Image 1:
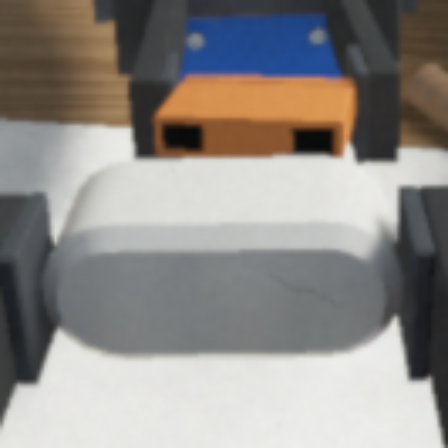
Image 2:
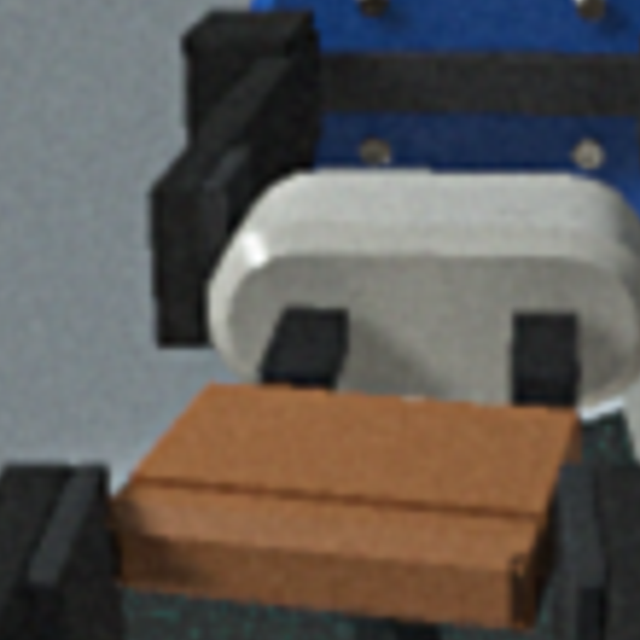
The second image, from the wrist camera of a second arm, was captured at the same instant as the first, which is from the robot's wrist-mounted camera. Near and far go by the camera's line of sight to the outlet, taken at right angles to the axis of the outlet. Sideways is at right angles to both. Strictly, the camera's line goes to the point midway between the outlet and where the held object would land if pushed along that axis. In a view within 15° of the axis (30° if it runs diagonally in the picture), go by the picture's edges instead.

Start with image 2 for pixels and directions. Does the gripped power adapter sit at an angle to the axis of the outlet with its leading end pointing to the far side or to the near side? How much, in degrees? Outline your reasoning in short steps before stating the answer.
Leading end at [417, 392]
30 mm back along its center line: [439, 284]
If it were straight, that would be at [482, 280]
The difference has a component of 23.3 px to the far side
At about 8.98 px/mm, that's 23.3 / 8.98 = 2.6 mm
Its back end leans asin(2.6 / 30) = 5° that way, so its leading end points to the near side
Answer: 5° to the near side
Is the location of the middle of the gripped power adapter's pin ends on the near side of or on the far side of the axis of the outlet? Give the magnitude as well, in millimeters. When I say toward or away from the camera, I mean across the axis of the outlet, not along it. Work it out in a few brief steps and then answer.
Image 2: leading end at [417, 392], outlet at [389, 437]
Image 1: leading end at [235, 165], outlet at [247, 139]
Let g be the gap along the axis, d the offset away from image 2's camera, and s the offset to the right in image 2
s ≈ 0.2 mm
In image 2 it looks 4.6 mm out along the axis: 0.47 g - 0.88 d = 4.6
In image 1 it looks 4.5 mm out along the axis: 0.41 g + 0.53 d + 0.75 s = 4.5
Solving: g = 10.3 mm, d = 0.3 mm
Answer: 0.3 mm to the far side
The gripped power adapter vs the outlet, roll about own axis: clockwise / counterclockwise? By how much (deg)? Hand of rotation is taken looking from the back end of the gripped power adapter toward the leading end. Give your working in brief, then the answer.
Across its leading end, its midline runs from [257, 389] to [580, 396]
Matched to the outlet, that would run from [257, 389] to [580, 396]
So it's rolled about 0°
Answer: 0°
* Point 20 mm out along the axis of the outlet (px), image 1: [222, 188]
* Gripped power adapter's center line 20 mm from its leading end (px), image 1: [228, 224]
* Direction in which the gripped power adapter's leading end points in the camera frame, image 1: [-0.03, -0.40, 0.92]
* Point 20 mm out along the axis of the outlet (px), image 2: [440, 349]
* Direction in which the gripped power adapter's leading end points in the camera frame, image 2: [-0.05, 0.38, -0.92]
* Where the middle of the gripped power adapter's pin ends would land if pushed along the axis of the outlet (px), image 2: [389, 440]
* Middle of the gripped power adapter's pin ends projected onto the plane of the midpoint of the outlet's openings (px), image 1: [247, 141]
